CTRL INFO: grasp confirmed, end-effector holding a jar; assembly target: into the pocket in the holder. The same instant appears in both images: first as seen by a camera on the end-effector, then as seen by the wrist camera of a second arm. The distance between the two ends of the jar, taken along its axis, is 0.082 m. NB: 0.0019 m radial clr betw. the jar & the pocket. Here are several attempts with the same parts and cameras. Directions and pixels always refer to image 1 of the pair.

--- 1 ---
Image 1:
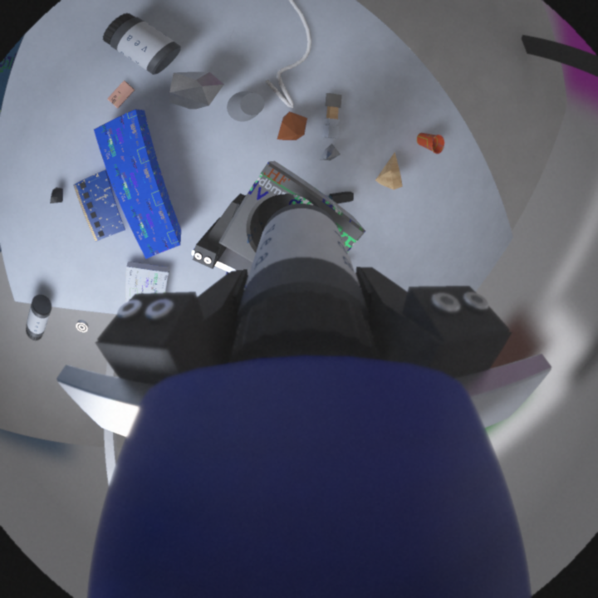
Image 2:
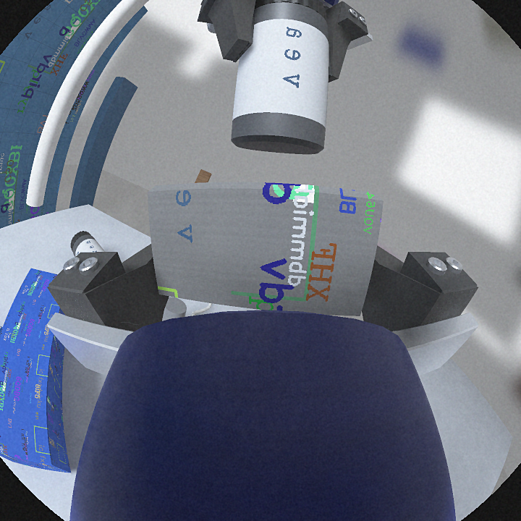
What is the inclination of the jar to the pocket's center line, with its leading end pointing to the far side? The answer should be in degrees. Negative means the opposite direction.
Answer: -5

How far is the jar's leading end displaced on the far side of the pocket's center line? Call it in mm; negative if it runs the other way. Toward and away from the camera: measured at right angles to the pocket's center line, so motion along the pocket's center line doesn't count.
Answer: -1.3

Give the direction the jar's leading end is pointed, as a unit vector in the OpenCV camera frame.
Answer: [-0.01, -0.61, 0.79]

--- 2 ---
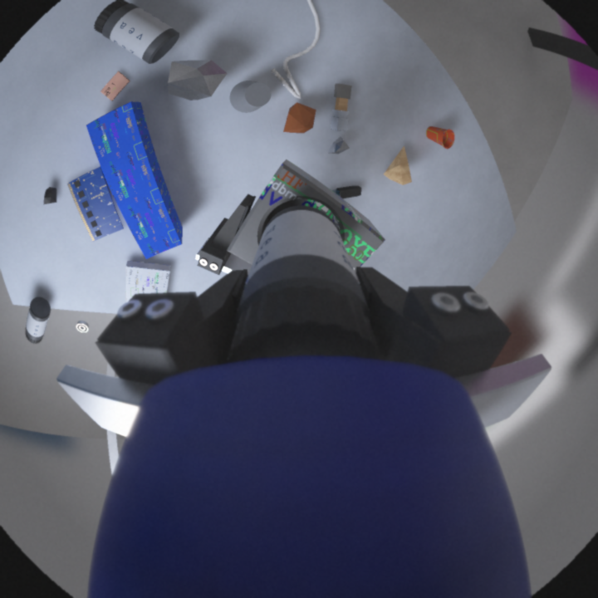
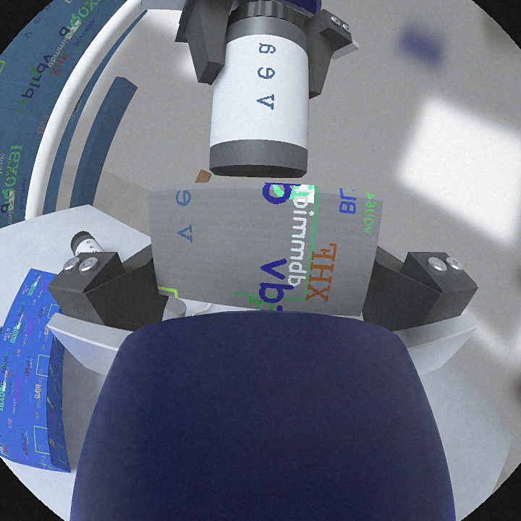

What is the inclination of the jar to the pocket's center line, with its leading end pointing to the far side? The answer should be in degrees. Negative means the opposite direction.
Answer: 0

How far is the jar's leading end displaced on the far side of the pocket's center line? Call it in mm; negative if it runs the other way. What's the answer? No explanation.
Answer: -0.3

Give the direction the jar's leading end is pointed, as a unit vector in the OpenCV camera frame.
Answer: [-0.01, -0.58, 0.81]

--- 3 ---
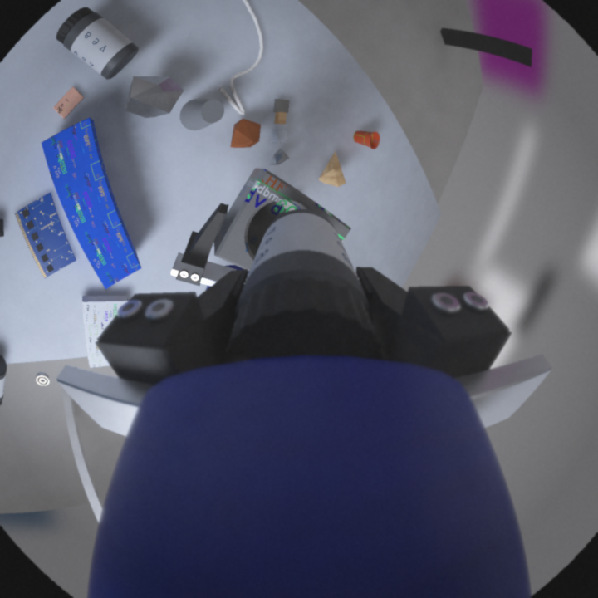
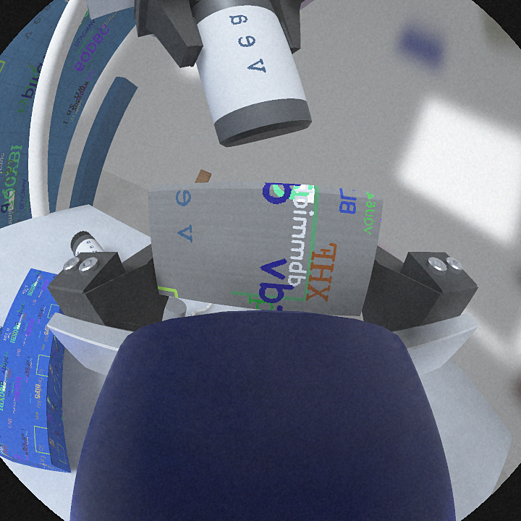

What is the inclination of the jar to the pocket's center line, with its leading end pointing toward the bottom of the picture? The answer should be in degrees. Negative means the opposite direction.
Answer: -1

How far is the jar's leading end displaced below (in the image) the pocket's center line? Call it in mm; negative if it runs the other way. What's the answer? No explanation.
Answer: -0.9

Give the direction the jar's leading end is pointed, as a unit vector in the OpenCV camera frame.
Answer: [-0.01, -0.54, 0.84]
